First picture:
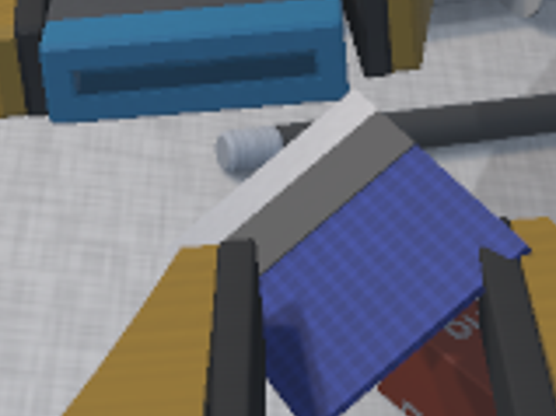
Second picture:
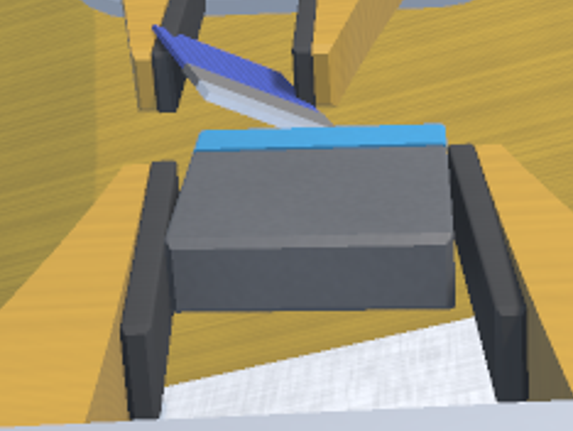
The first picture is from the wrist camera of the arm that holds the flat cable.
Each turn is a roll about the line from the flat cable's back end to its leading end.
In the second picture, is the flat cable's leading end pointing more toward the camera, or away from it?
Toward

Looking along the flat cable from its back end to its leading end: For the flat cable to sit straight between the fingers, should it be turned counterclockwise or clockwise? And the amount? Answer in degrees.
Clockwise, 29.3°

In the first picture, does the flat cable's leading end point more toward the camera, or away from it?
Away

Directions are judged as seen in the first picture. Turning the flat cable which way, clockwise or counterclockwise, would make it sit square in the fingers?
Clockwise

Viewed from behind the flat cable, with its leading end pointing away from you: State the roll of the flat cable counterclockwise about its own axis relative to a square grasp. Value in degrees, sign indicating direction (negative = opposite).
29.3
